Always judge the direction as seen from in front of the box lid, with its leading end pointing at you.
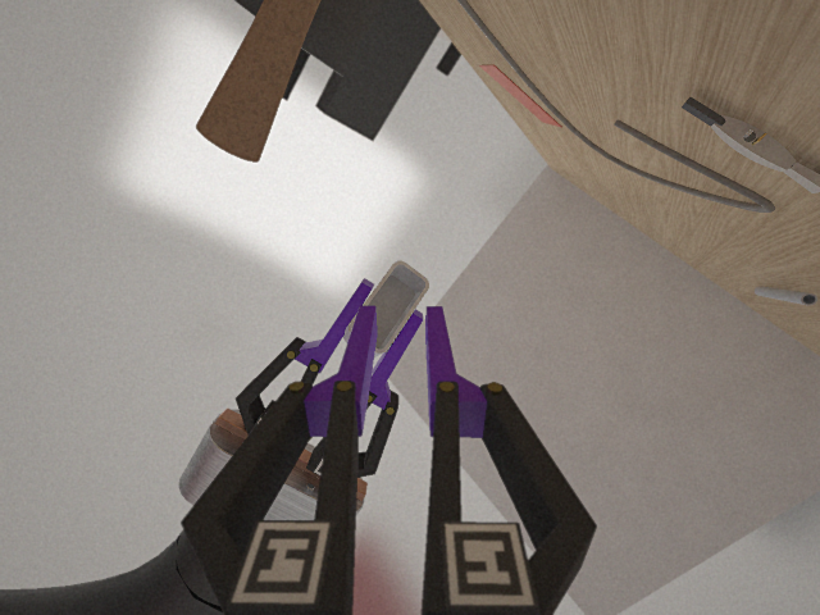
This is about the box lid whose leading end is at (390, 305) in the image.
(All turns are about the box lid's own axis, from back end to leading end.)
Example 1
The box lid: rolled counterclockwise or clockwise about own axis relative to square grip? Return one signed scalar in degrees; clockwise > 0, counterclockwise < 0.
5

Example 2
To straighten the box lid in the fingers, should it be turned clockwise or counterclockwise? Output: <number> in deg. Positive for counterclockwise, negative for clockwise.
5

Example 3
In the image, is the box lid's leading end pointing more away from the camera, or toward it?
Toward
